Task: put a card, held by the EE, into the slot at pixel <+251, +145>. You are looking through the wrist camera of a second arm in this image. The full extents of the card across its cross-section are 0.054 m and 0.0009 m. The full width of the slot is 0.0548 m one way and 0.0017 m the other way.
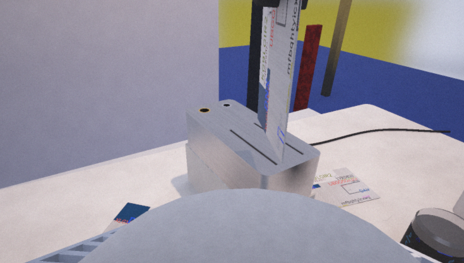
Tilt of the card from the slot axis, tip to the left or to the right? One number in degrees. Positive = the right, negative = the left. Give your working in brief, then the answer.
Tip at [268, 137]
50 mm back along its center line: [275, 42]
If it were straight, that would be at [278, 43]
The difference has a component of 2.9 px to the left
At about 2.17 px/mm, that's 2.9 / 2.17 = 1.3 mm
Its upper end leans asin(1.3 / 50) = 1° that way, so its tip points to the right
Answer: 1
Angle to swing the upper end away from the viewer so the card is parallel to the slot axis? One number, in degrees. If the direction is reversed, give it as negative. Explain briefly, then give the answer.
If it were straight, the card would be seen about 61° from end-on
It's seen about 63° from end-on
Its upper end leans 63 - 61 = 2° away from the viewer, so its tip points toward the viewer
Answer: -2
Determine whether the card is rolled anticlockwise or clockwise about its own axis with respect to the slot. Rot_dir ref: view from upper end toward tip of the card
clockwise
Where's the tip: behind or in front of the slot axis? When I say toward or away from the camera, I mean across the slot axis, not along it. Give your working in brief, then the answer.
Tip at [268, 137], slot at [251, 145]
Gap along the axis ≈ 24.0 mm
Pushed straight in, it lands at [264, 171]
Its miss has a component of 25.0 px toward the viewer
Scale that way ≈ 0.83 px/mm
Offset = 25.0 / 0.83 = 30.1 mm
Answer: in front
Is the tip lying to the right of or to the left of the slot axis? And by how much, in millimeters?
10.1 mm right
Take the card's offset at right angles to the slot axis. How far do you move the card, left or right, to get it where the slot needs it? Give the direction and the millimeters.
10.1 mm left
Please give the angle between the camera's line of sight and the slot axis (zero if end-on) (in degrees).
59
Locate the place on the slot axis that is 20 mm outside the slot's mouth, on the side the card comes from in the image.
[253, 119]
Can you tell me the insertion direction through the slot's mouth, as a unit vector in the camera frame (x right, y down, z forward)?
[-0.03, 0.84, 0.54]
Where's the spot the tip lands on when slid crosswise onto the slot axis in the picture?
[253, 114]
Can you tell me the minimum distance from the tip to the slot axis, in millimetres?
31.7
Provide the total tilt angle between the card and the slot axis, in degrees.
2
